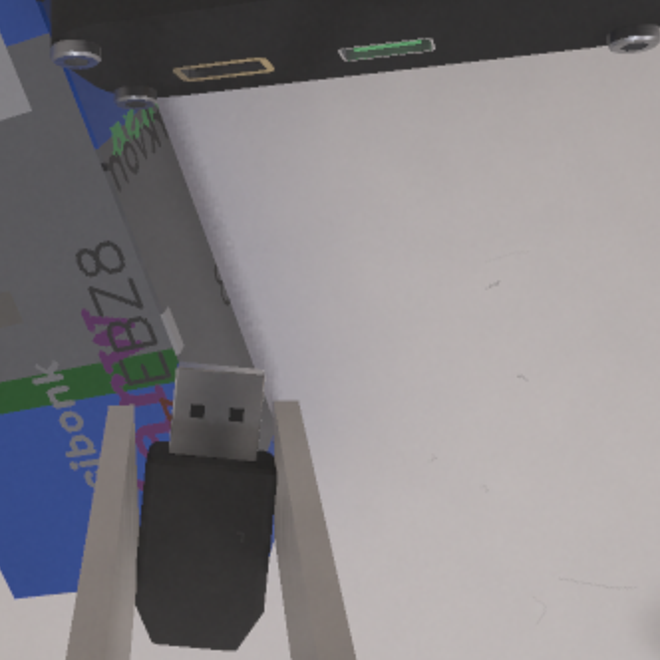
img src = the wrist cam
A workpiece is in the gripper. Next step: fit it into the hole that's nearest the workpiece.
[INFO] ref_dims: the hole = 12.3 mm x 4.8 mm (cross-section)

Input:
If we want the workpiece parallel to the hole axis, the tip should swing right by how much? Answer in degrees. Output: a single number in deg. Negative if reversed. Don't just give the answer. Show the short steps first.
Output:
Tip at [221, 368]
30 mm back along its center line: [199, 583]
If it were straight, that would be at [227, 597]
The difference has a component of 27.6 px left
At about 7.42 px/mm, that's 27.6 / 7.42 = 3.7 mm
Its tail end leans asin(3.7 / 30) = 7° that way, so its tip points right
Final answer: -7

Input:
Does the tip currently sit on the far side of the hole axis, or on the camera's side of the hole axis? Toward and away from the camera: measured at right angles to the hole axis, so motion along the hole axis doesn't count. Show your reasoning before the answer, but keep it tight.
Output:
Tip at [221, 368], hole at [223, 69]
Gap along the axis ≈ 44.3 mm
Pushed straight in, it lands at [212, 55]
Its miss has a component of 14.5 px towards the camera
Scale that way ≈ 2.21 px/mm
Offset = 14.5 / 2.21 = 6.6 mm
Final answer: camera's side

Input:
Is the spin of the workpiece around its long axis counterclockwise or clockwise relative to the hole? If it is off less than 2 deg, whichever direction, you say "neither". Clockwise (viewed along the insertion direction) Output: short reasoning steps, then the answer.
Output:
Across its tip, its midline runs from [177, 363] to [264, 372]
Matched to the hole, that would run from [179, 361] to [263, 374]
So it's rolled about 18° clockwise
Final answer: clockwise

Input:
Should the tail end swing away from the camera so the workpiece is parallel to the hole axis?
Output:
no
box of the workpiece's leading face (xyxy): [176, 361, 265, 375]
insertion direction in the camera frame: [-0.03, -0.99, 0.16]
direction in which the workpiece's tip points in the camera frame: [0.10, -0.99, -0.06]
